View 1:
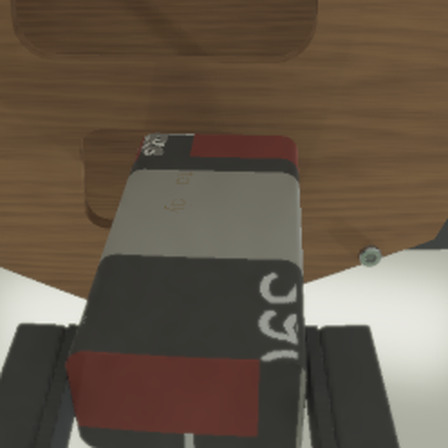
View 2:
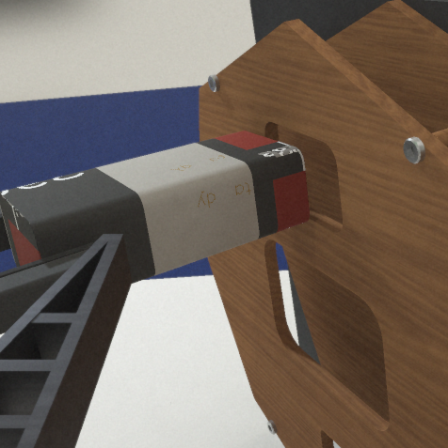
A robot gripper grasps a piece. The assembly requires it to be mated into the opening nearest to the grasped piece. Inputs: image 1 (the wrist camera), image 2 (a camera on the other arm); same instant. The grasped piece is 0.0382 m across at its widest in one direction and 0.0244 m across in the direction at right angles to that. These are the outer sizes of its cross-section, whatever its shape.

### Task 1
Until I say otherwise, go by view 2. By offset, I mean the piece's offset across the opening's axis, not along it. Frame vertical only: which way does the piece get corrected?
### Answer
Toward the bottom

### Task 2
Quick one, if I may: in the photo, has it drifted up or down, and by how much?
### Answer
Up, 2.8 mm

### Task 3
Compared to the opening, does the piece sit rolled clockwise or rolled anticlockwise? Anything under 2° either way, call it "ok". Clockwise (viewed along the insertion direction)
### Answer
ok

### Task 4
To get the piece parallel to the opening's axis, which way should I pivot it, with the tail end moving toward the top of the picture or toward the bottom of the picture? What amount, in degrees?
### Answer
down, 1°

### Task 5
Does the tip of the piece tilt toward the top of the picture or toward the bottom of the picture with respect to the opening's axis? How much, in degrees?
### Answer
down, 1°

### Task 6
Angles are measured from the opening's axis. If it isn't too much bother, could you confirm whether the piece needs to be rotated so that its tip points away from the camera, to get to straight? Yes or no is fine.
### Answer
No

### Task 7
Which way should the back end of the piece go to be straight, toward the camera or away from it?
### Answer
Away from the camera, by 4°.

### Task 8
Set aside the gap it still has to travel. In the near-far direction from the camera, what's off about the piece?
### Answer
It's too far from the camera.

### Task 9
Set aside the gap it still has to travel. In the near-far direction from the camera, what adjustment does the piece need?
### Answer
Move it nearer the camera.
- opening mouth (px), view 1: (164, 182)
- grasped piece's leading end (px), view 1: (218, 178)
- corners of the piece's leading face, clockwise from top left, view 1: (139, 132), (298, 135), (294, 221), (144, 217)
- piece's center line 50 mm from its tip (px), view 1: (200, 307)
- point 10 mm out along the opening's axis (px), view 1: (161, 201)
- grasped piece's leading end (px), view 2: (273, 174)
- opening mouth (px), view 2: (301, 175)
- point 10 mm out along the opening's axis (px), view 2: (273, 184)
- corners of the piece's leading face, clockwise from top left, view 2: (239, 128), (303, 149), (311, 225), (248, 196)
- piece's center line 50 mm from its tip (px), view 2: (124, 219)
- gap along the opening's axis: 2.6 mm
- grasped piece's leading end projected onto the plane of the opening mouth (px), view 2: (280, 172)
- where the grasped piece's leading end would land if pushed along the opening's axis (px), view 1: (218, 173)
